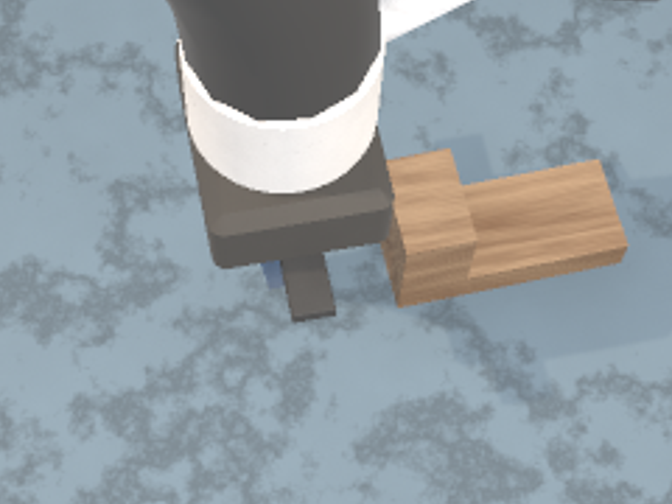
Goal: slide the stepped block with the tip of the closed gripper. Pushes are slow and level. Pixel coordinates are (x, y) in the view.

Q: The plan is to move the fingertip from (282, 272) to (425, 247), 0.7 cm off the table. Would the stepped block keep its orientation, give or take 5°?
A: Yes.
